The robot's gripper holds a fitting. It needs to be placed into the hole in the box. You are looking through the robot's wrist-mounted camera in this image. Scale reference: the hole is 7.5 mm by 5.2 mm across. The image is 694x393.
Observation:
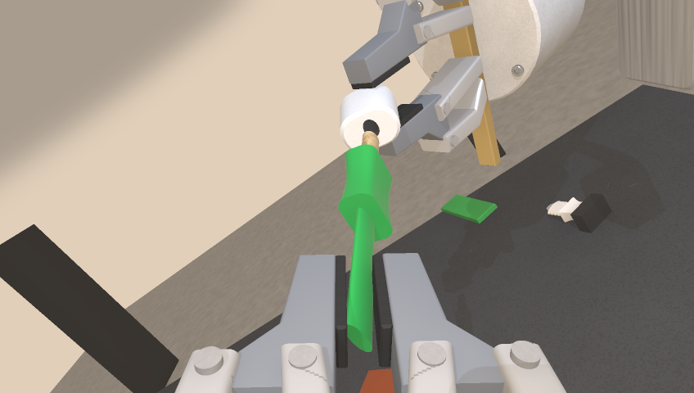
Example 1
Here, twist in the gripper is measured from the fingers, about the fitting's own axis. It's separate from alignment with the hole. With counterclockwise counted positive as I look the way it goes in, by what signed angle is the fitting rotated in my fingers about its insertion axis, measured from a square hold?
26.4°
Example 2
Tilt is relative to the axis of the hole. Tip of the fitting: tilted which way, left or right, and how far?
4.9° to the right
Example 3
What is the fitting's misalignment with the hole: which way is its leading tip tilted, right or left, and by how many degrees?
Right, 4.9 degrees
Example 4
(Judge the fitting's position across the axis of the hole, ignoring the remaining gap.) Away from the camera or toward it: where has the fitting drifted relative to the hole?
Toward it
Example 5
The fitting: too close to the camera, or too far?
Too close
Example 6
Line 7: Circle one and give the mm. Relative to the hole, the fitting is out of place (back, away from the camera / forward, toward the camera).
Forward, toward the camera, 1.7 mm
